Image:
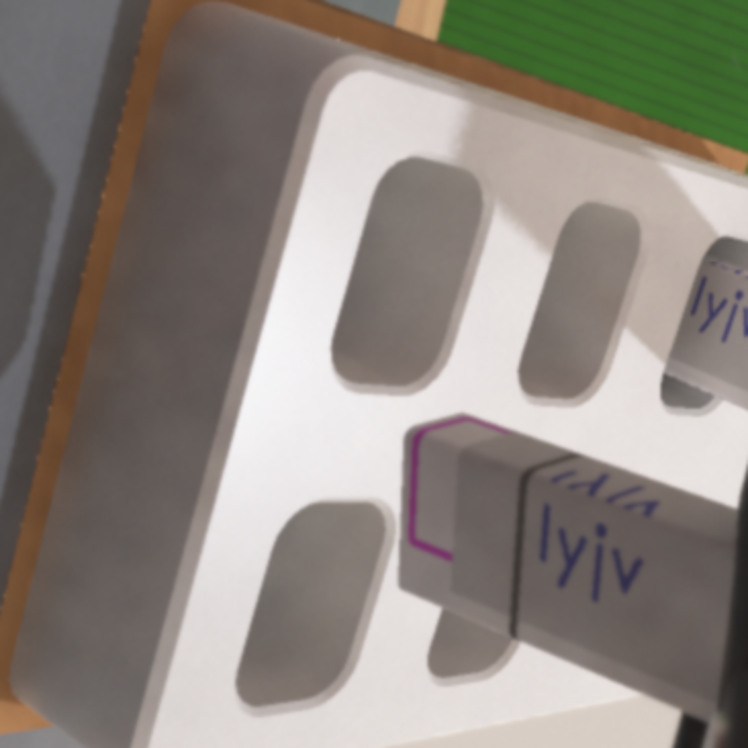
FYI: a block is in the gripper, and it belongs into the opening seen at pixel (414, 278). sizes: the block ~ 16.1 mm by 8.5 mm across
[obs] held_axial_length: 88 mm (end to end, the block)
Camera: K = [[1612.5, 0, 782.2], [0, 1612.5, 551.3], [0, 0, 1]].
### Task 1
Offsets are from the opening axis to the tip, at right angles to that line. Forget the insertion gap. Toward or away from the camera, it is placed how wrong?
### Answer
Too much toward the camera
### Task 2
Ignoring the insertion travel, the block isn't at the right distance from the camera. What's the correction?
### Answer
Move it farther from the camera.
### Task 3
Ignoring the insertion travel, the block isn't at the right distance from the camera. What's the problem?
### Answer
It's too close to the camera.
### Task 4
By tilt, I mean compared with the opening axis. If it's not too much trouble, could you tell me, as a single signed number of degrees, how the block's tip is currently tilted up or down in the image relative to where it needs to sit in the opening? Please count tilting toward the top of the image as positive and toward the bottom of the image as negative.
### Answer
-5.8°
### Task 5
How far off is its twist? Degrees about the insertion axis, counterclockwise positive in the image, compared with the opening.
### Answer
+13.4
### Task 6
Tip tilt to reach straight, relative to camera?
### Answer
1.7° toward the camera.
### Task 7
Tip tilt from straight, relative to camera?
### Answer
1.7° away from the camera.
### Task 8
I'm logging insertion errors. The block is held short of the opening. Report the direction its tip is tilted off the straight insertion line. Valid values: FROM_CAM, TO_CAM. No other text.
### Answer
FROM_CAM
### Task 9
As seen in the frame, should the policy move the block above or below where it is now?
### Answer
Above
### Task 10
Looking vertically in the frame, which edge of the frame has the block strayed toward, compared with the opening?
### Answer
The bottom edge
